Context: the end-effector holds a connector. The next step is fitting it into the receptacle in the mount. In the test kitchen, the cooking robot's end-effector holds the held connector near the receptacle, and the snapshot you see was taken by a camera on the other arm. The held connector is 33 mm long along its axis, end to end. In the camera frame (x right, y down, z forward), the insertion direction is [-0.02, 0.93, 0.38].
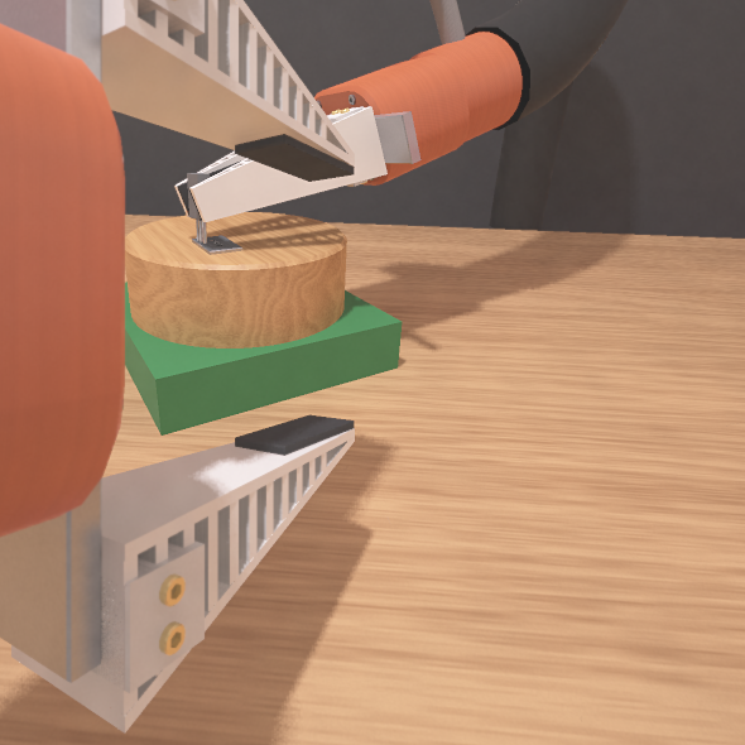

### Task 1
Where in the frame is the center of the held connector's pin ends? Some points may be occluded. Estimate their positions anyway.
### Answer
x=201, y=241

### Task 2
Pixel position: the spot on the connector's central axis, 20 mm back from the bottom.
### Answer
x=199, y=201

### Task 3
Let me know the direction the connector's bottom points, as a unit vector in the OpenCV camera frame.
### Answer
[0.00, 0.96, 0.28]

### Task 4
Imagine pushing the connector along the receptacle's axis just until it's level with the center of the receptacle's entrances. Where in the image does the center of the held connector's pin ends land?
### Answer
x=202, y=244

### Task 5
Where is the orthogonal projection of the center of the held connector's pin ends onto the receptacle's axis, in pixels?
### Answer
x=216, y=240

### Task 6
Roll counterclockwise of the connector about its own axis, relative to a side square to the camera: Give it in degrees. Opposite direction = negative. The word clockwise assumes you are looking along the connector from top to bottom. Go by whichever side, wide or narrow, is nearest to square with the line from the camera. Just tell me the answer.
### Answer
18

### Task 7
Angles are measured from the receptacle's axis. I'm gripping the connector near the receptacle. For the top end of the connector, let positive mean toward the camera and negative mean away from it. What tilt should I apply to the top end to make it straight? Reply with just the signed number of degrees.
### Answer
6

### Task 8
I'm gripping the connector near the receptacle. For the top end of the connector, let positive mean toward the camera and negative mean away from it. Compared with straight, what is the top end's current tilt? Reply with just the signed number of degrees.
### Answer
-6

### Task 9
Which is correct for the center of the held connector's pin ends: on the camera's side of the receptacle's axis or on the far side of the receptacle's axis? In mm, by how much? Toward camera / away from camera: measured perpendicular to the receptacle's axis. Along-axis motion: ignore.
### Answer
Hard to tell from this view: probably between 6.0 mm to the camera's side and 5.0 mm to the far side. I'd look again from closer, or from another side.

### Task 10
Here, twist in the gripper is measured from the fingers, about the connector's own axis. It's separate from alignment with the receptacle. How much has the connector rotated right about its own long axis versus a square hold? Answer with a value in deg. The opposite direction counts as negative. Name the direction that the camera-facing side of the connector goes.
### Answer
0
